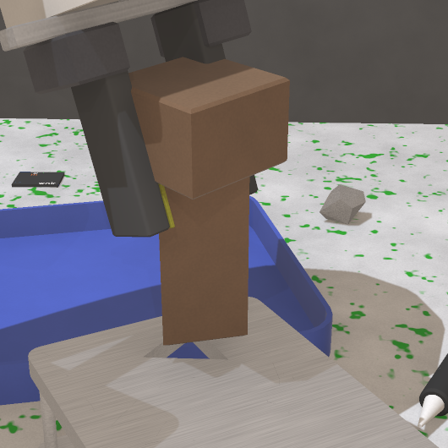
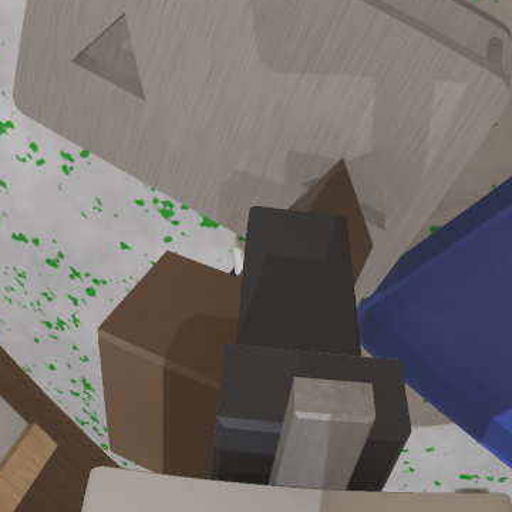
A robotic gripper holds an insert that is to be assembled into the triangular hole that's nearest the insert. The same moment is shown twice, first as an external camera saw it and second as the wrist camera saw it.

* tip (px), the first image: [200, 328]
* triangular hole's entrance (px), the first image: [186, 345]
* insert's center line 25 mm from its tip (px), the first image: [199, 267]
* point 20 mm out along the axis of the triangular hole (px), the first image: [186, 296]
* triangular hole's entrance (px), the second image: [355, 188]
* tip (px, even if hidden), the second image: [332, 205]
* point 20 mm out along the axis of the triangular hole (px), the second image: [338, 225]
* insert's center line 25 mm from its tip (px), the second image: [305, 251]
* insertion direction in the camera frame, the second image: [0.32, -0.56, 0.77]
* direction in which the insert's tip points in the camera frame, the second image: [0.36, -0.50, 0.79]
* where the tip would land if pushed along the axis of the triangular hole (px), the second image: [339, 191]
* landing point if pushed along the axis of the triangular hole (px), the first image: [200, 347]
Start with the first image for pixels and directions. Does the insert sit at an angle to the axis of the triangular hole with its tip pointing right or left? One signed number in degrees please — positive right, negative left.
0
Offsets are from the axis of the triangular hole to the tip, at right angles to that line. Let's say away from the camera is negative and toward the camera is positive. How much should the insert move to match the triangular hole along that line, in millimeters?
-2 mm
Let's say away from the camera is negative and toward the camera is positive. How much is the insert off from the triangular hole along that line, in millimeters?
+2 mm
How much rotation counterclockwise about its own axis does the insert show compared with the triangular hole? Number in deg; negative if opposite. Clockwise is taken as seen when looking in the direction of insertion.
15
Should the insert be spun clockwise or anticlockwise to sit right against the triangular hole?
clockwise
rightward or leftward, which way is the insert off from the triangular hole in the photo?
rightward
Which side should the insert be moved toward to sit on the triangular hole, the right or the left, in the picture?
left
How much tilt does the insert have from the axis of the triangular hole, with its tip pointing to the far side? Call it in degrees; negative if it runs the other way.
4
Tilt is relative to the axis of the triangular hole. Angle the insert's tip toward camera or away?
toward
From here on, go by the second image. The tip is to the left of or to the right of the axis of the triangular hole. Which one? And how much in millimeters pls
4 mm left
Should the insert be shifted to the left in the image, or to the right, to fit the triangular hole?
It should be shifted to the right.
